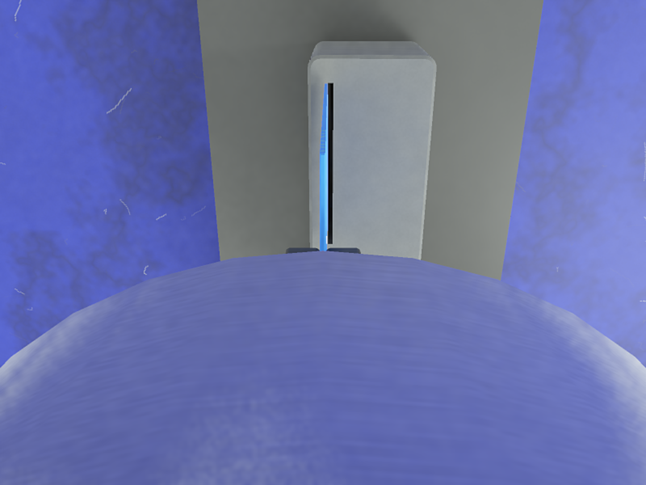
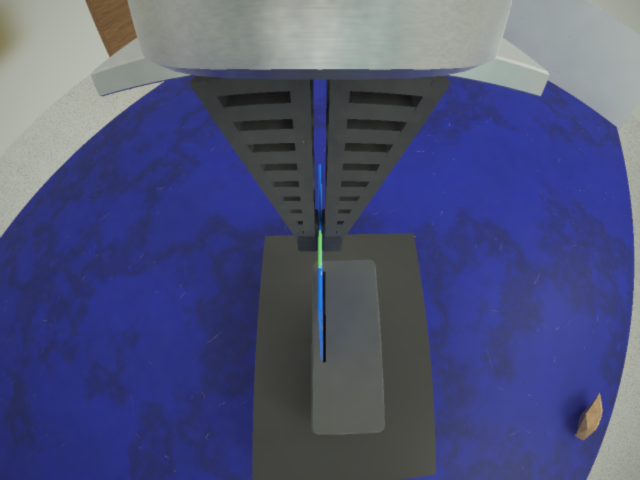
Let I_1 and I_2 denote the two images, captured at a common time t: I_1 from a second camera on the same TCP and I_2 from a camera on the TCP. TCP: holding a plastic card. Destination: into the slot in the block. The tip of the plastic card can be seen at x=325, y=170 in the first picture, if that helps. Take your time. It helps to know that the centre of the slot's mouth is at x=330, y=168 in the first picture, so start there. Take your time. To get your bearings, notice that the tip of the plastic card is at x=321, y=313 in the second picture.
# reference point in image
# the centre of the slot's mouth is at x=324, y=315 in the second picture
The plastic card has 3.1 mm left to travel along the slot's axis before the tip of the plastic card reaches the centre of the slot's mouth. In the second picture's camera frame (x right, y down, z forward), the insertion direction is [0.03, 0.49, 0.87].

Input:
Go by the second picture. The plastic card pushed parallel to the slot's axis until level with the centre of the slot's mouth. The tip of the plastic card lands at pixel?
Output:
x=321, y=314
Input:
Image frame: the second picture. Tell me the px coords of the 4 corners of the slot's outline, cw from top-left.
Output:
x=322, y=272, x=325, y=272, x=326, y=361, x=322, y=361
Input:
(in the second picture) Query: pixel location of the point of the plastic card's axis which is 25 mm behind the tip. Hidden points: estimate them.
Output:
x=321, y=297
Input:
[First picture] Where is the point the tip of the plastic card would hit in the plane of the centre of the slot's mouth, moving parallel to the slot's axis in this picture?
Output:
x=326, y=167
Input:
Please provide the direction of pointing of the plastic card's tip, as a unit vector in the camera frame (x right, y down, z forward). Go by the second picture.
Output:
[0.01, 0.53, 0.85]
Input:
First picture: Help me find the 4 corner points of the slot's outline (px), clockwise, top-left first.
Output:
x=328, y=84, x=333, y=84, x=332, y=242, x=327, y=242
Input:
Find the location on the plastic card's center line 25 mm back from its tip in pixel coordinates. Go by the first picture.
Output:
x=325, y=194
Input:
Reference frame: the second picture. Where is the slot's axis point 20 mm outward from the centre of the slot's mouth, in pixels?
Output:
x=323, y=305
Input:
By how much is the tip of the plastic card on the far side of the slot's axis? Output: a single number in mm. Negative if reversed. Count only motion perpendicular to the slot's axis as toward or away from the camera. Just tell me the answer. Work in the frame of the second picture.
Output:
1
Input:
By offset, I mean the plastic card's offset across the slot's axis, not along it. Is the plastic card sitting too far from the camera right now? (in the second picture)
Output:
Yes
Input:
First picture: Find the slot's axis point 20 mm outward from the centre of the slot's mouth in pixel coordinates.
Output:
x=329, y=189
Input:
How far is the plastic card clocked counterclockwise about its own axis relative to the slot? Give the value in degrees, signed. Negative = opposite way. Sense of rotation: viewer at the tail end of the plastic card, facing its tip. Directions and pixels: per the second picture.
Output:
0
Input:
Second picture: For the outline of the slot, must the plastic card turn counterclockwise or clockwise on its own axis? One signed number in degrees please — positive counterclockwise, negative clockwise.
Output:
0
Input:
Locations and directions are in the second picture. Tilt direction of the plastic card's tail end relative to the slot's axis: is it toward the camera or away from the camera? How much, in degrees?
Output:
away, 2°
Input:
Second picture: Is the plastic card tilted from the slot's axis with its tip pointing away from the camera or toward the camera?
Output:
toward
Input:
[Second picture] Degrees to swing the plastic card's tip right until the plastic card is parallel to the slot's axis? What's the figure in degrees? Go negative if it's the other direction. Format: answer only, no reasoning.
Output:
1
